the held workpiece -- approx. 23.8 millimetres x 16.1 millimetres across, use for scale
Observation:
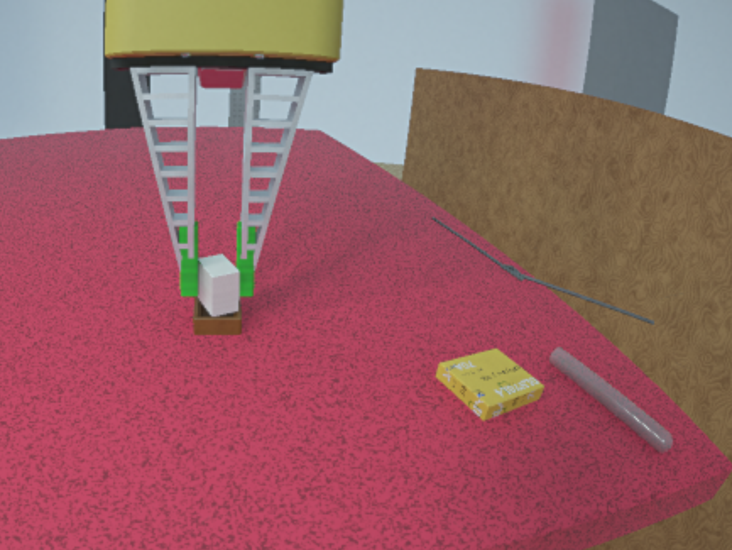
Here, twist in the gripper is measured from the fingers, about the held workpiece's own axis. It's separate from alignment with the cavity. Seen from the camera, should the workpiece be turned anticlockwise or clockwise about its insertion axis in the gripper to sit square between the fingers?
Clockwise

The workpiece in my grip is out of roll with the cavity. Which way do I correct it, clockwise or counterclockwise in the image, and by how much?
Clockwise, by 23°.

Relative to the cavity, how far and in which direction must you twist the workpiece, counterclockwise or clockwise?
Twist it 23° clockwise.
